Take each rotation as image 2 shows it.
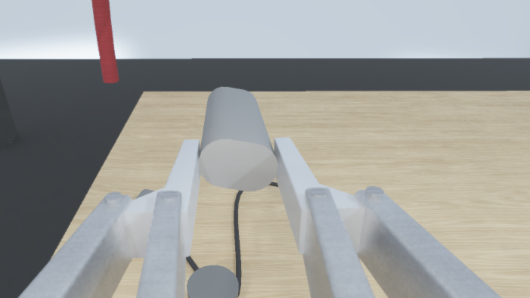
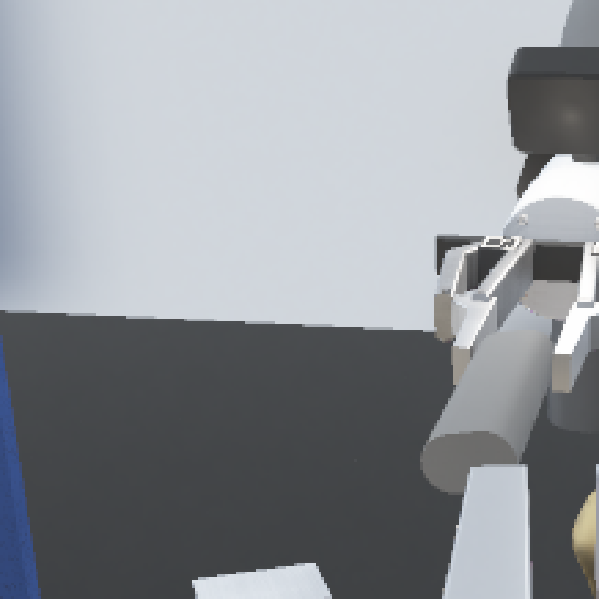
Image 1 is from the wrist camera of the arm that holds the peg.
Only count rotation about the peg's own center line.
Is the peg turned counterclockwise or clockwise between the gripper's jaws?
Counterclockwise

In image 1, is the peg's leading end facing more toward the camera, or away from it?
Away

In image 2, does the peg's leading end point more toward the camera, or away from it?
Toward

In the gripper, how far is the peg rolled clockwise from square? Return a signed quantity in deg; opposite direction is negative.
-11
